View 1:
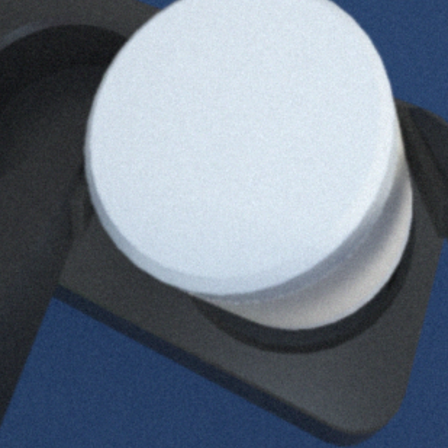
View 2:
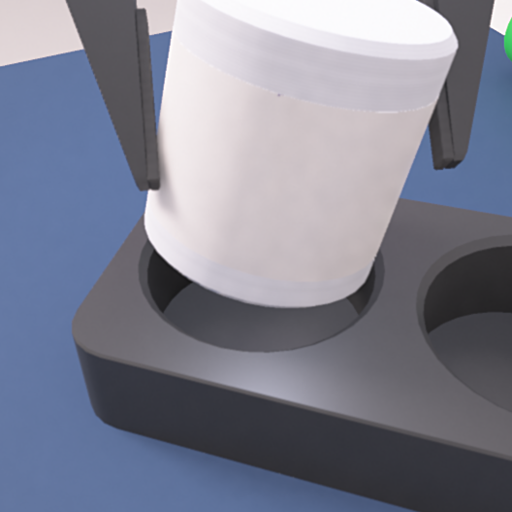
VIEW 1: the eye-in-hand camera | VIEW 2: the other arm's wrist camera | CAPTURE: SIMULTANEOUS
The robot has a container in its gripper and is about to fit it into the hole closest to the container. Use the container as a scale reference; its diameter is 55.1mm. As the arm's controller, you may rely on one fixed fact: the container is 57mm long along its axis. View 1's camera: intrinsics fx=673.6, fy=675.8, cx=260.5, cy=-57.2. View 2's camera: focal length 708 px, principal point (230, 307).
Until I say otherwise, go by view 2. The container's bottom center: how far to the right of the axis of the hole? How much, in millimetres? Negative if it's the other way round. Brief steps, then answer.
Bottom at (257, 241), hole at (260, 260)
Gap along the axis ≈ 6.8 mm
Pushed straight in, it lands at (257, 262)
Its miss has a component of 3.4 px left
Scale that way ≈ 4.02 px/mm
Offset = 3.4 / 4.02 = 0.8 mm
Answer: -0.8
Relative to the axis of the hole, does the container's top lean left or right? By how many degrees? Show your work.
Bottom at (257, 241)
50 mm back along its center line: (313, 32)
If it were straight, that would be at (257, 39)
The difference has a component of 56.5 px right
At about 5.11 px/mm, that's 56.5 / 5.11 = 11.1 mm
Its top leans asin(11.1 / 50) = 13° that way, so its bottom points left
Answer: 13° right
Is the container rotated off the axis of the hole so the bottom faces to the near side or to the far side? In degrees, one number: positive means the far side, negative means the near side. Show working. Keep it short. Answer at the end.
If it were straight, the container would be seen about 51° from end-on
It's seen about 59° from end-on
Its top leans 59 - 51 = 8° to the far side, so its bottom points to the near side
Answer: -8
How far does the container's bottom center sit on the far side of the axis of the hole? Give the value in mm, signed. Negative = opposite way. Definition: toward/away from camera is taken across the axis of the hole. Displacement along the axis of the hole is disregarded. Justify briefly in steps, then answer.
View 2: bottom at (257, 241), hole at (260, 260)
View 1: bottom at (294, 197), hole at (290, 211)
Let g be the gap along the axis, d the offset away from view 2's camera, and s the offset to the right in view 2
s ≈ -0.8 mm
In view 2 it looks 4.6 mm out along the axis: 0.75 g + 0.66 d = 4.6
In view 1 it looks 3.0 mm out along the axis: 0.34 g - 0.94 d = 3.0
Solving: g = 6.8 mm, d = -0.7 mm
Answer: -0.7
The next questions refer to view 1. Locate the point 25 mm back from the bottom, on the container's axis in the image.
(271, 167)
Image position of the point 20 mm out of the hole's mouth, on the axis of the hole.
(293, 179)
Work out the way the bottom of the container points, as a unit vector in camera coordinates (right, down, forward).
[0.24, 0.55, 0.80]
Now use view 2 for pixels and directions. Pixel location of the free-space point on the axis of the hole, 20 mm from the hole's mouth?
(261, 194)
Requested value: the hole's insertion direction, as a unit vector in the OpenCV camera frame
[0.02, 0.71, 0.70]
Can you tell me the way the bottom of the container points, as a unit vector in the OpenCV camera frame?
[-0.20, 0.78, 0.59]
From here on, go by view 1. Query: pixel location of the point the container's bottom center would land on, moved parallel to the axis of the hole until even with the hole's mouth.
(293, 208)
